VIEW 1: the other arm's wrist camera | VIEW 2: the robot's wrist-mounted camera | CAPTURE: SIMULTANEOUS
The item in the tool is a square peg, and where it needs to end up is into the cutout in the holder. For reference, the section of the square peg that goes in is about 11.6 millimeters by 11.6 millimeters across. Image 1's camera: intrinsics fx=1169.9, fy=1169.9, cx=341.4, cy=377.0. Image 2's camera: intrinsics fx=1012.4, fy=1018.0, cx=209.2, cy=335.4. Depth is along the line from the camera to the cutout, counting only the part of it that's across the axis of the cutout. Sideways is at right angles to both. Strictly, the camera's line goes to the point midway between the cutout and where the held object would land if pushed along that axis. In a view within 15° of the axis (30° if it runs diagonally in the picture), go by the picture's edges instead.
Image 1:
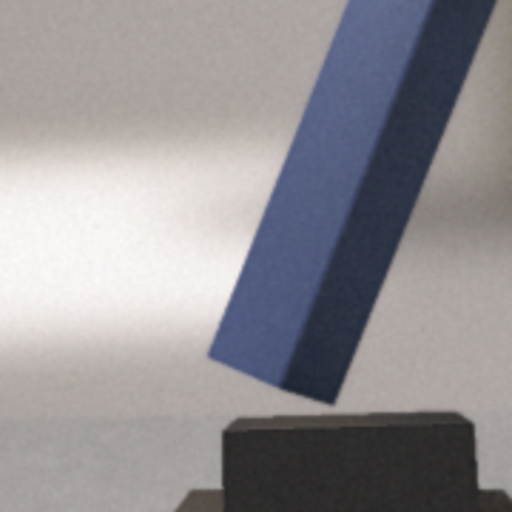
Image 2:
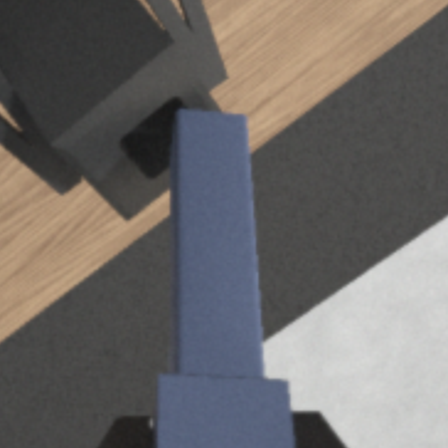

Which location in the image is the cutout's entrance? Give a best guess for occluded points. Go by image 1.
(324,432)
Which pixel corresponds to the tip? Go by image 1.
(270,382)
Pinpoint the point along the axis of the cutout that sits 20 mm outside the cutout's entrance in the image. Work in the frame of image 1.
(318,257)
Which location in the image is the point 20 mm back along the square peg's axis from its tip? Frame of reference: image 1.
(338,214)
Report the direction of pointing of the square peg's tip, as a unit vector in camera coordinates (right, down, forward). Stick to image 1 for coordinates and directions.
[-0.37, 0.93, 0.02]
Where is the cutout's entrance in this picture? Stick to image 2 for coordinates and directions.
(163,139)
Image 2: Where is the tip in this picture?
(208,139)
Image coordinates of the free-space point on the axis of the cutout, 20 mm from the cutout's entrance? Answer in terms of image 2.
(220,216)
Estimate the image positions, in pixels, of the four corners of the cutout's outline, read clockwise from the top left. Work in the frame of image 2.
(115,143), (176,93), (208,135), (150,182)
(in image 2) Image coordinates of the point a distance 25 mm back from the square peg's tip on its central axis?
(211,252)
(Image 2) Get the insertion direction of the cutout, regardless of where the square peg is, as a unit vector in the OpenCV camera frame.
[-0.47, -0.70, 0.53]
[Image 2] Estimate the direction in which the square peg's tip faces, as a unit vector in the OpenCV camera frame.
[-0.02, -0.78, 0.62]
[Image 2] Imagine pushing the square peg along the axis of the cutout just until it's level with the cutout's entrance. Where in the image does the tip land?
(191,118)
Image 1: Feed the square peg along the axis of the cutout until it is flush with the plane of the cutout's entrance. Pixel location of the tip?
(272,434)
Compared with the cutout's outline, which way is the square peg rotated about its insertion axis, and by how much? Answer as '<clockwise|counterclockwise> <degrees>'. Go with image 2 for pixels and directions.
clockwise 34
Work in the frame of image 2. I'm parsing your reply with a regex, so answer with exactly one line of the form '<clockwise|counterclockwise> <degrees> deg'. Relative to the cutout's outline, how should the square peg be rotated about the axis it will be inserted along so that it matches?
counterclockwise 34 deg
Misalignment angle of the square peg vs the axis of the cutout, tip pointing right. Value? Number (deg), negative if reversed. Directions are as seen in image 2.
23
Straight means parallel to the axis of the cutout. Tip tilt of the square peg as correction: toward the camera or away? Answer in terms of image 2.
As correction, the tip should be tilted 14° toward the camera.
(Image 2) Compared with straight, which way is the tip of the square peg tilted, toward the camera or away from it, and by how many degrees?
Away from the camera, 14°
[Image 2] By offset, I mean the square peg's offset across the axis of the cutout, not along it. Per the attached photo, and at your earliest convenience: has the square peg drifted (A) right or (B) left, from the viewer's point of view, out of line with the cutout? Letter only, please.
A
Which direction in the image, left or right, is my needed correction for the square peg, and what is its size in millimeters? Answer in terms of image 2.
Left, 5.8 mm
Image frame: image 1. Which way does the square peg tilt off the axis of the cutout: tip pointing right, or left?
left
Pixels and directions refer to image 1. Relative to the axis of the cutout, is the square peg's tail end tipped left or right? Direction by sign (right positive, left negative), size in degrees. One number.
24
